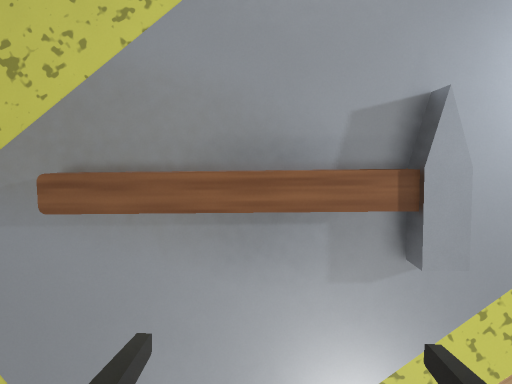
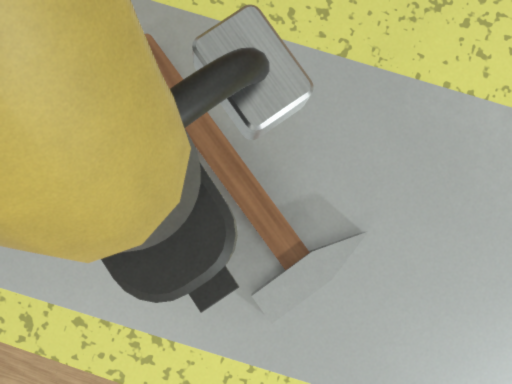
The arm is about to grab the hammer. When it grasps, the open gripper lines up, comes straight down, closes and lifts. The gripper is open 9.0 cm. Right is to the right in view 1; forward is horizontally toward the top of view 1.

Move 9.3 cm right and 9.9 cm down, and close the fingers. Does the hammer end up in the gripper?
No.

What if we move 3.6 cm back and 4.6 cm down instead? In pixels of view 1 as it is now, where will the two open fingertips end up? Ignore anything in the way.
(181, 372) and (380, 380)
